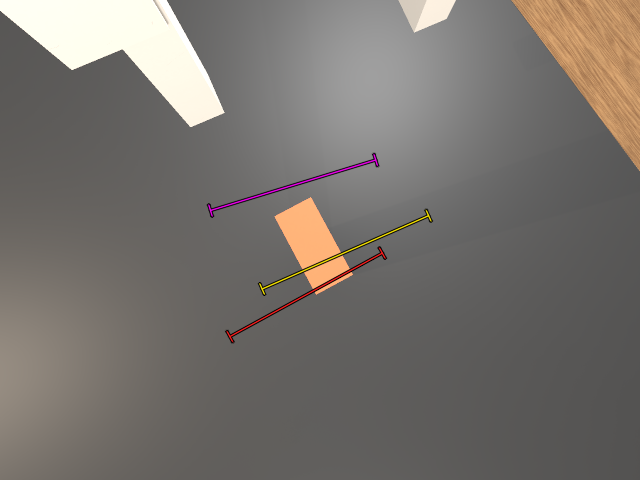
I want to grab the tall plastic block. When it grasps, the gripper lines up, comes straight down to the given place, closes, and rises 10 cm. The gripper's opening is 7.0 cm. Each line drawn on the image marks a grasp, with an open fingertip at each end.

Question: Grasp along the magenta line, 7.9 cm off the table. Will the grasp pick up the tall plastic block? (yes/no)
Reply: no
